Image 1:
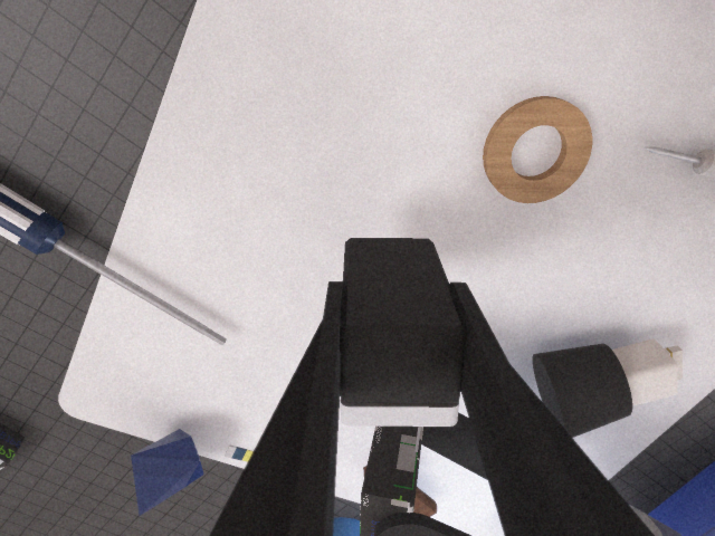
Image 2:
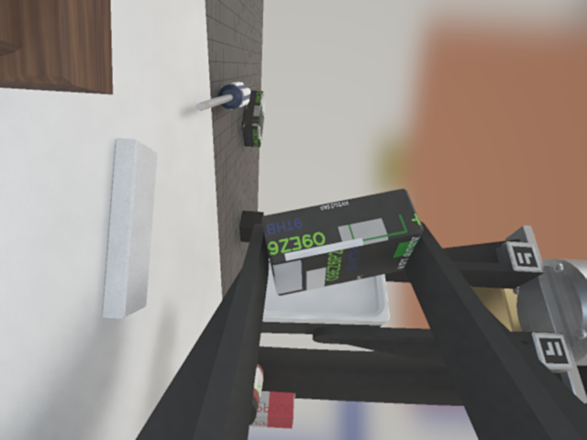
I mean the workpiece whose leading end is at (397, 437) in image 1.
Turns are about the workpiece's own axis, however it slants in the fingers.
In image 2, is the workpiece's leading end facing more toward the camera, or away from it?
Away
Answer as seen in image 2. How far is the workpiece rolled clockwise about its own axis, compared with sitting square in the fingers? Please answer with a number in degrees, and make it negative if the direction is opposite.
-11.6
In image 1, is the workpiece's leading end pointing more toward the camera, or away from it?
Toward
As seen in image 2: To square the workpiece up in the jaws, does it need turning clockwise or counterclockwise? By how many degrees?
Clockwise, 11.6°
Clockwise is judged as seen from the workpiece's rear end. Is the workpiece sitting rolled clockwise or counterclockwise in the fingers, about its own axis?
Counterclockwise
